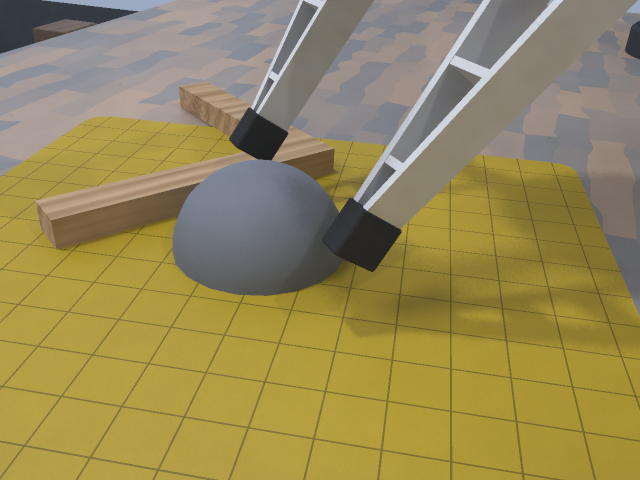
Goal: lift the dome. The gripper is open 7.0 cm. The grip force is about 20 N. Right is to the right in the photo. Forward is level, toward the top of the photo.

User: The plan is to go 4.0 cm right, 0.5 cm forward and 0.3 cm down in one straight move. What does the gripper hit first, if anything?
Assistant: Nothing
